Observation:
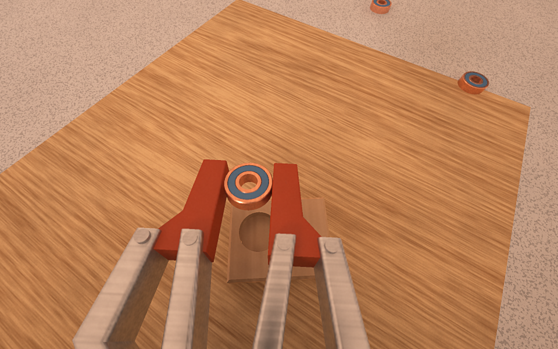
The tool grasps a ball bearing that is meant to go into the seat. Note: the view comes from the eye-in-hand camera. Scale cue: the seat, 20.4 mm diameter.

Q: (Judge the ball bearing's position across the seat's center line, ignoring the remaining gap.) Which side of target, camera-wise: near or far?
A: Far.
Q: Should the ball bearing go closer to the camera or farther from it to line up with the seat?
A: Closer
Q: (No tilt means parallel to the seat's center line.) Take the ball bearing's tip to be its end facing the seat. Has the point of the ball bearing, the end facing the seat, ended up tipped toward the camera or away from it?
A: Toward the camera
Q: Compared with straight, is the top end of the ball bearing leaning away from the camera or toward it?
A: Away
